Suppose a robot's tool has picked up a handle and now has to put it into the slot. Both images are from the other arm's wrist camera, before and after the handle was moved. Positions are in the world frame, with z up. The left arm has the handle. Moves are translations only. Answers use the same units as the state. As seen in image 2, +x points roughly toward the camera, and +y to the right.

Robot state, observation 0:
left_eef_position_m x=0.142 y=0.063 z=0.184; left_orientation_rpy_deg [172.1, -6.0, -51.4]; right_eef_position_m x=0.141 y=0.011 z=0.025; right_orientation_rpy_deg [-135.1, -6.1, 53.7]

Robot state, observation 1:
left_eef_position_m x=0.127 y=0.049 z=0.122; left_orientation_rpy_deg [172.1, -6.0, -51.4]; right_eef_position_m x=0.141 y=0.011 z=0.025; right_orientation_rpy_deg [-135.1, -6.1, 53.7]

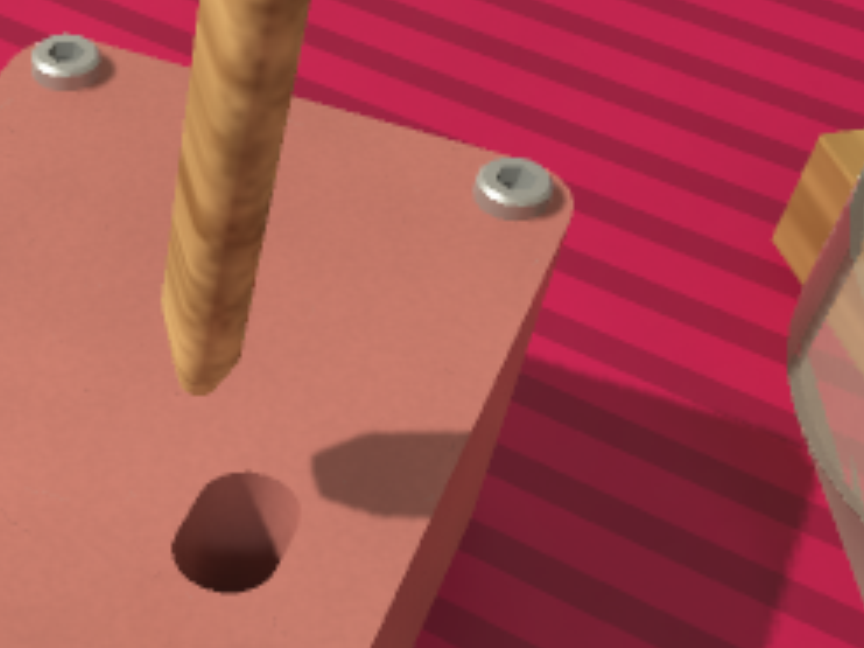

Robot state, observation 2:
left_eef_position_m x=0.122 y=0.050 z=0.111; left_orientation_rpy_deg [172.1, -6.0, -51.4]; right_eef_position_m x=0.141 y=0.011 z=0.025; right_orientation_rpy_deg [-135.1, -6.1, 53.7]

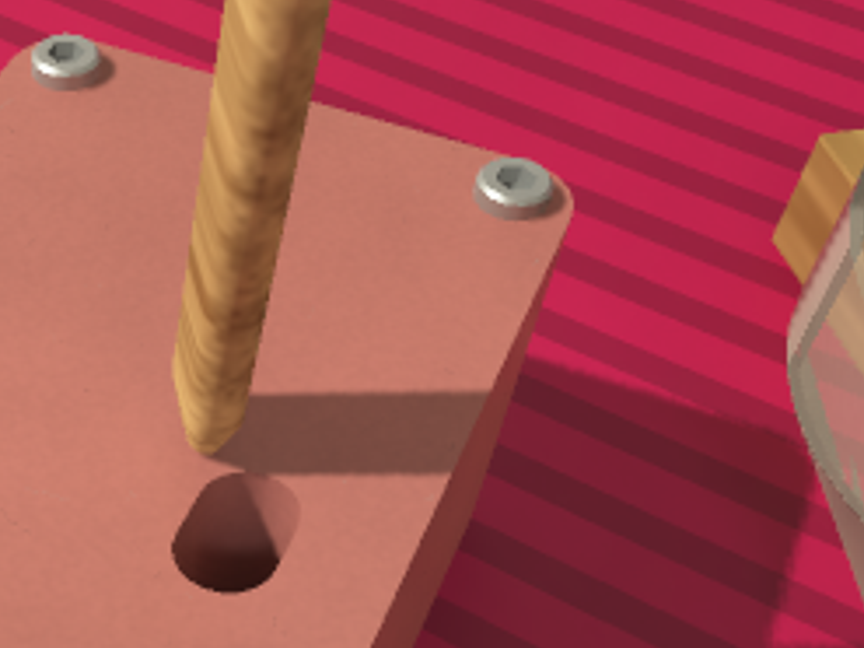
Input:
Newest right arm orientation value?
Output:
[-135.1, -6.1, 53.7]
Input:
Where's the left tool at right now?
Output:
x=0.122 y=0.050 z=0.111
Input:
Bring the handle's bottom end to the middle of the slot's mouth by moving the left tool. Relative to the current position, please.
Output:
x=0.010 y=0.003 z=-0.001
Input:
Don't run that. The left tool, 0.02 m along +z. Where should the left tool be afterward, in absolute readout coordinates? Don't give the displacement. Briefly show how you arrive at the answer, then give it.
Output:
Now at x=0.122 y=0.050 z=0.111
Move by x=0.000 y=0.000 z=0.020
x: 0.122 + 0.000 = 0.122
y: 0.050 + 0.000 = 0.050
z: 0.111 + 0.020 = 0.131
Final answer: x=0.122 y=0.050 z=0.131
